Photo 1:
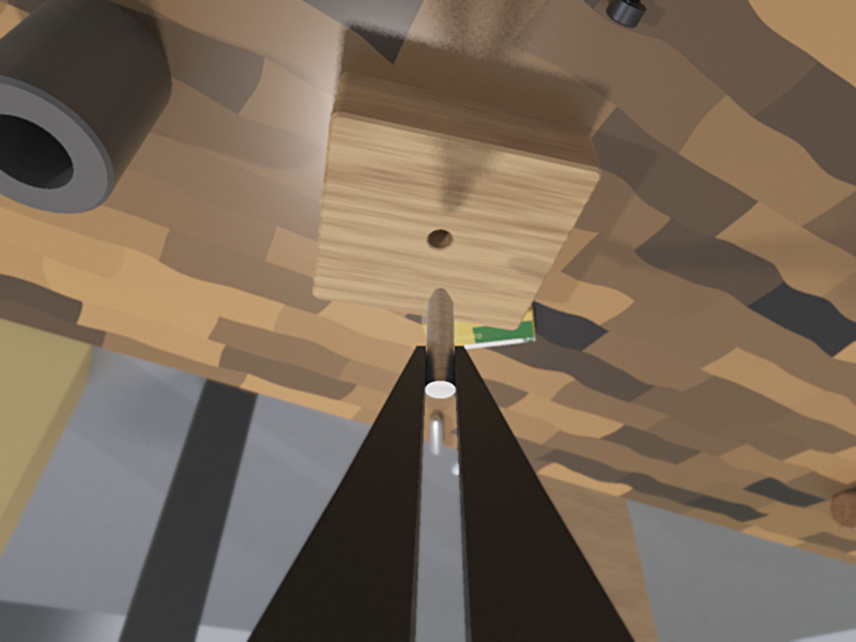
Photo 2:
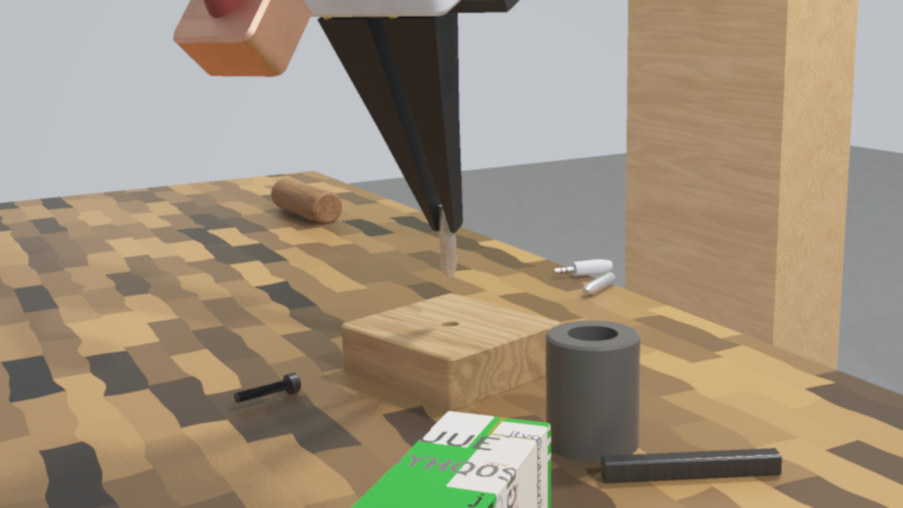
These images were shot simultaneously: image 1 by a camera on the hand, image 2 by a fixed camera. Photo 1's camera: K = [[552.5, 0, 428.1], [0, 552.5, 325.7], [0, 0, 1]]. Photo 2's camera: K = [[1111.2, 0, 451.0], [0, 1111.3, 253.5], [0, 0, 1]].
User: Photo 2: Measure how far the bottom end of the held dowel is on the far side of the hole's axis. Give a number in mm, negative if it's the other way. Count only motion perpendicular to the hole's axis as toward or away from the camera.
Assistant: 0
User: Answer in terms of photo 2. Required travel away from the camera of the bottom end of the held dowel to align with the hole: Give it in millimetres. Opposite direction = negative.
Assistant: 0
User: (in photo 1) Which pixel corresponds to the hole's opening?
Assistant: (440, 240)
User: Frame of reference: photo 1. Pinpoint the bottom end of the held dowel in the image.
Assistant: (440, 292)
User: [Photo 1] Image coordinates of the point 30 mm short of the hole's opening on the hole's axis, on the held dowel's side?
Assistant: (440, 307)
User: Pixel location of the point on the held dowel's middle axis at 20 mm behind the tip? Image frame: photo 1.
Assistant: (440, 344)
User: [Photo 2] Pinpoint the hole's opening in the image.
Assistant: (449, 323)
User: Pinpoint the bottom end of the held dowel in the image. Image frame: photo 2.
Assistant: (448, 276)
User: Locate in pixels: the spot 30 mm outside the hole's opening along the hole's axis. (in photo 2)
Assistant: (448, 264)
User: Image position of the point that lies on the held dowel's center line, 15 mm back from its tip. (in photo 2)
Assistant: (448, 246)
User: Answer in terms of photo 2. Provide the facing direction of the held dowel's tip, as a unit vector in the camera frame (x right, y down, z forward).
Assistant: [0.03, 0.97, 0.24]
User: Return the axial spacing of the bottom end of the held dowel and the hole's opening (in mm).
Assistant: 24
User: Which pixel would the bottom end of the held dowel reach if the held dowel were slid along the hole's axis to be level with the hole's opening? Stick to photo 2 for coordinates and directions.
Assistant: (450, 323)
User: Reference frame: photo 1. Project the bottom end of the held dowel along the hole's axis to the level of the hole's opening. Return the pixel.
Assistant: (440, 240)
